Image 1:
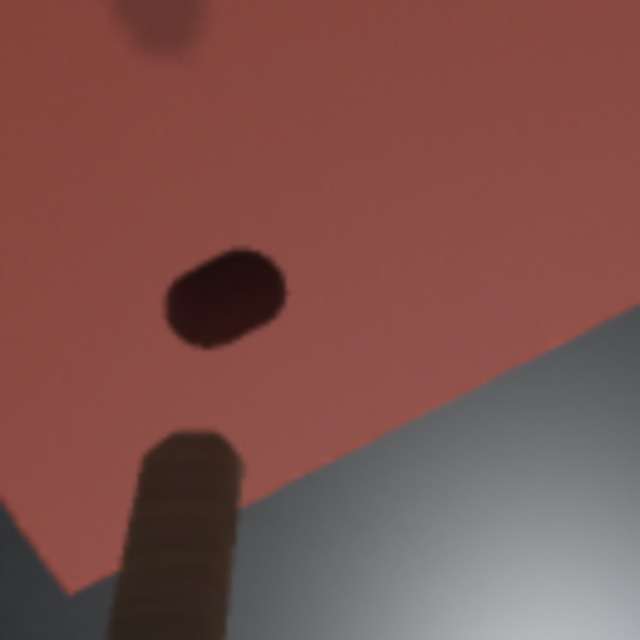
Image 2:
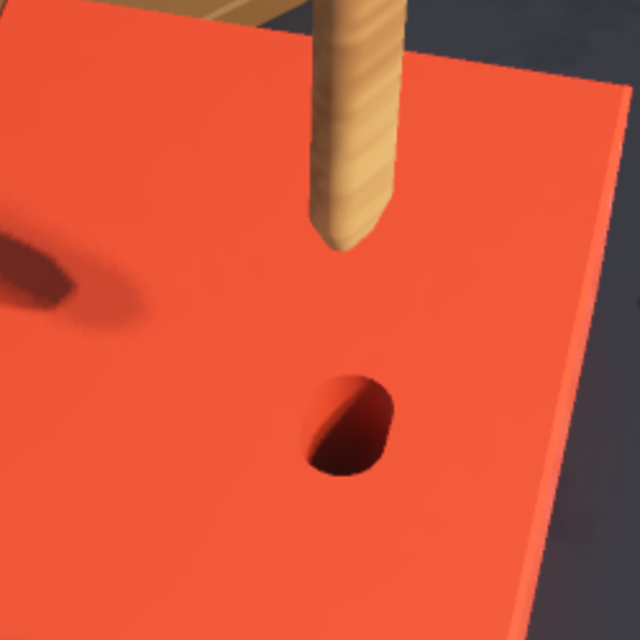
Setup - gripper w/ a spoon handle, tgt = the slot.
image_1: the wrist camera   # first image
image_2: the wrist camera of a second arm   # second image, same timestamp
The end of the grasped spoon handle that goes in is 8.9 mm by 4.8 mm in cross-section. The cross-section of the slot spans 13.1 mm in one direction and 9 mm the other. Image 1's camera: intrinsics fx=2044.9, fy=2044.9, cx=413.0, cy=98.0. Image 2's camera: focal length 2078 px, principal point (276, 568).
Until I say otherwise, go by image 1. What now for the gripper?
Twist the spoon handle 29° counterclockwise, as seen from its rear end. Then push it straight in.
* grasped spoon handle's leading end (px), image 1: (195, 444)
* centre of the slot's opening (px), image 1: (225, 299)
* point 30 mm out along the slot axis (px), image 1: (199, 438)
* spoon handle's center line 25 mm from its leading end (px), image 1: (170, 606)
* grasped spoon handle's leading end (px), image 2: (349, 231)
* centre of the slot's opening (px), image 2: (346, 424)
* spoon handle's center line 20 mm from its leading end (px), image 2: (357, 73)
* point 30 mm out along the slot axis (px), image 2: (349, 234)
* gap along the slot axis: 3.08 cm
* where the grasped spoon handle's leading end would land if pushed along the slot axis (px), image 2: (346, 427)
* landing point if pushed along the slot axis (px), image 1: (222, 301)
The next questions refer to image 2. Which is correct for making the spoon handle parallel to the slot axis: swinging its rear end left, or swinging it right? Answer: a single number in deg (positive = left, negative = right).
1
